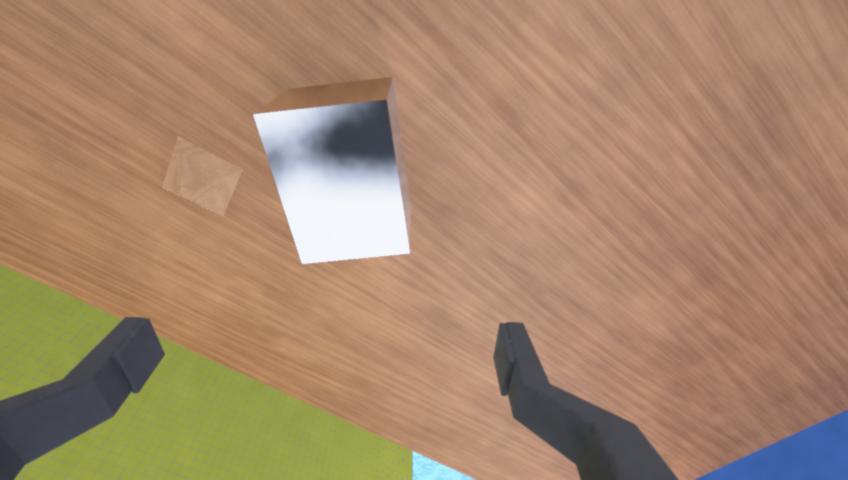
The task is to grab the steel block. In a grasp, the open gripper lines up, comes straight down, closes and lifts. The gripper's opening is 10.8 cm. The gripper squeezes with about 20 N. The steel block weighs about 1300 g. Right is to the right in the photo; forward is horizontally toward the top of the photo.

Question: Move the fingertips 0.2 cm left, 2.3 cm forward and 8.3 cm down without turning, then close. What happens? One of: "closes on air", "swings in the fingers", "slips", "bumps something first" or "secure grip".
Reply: secure grip

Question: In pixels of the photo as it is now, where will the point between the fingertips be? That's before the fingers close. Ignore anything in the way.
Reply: (351, 173)

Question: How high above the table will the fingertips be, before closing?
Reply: 2.5 cm
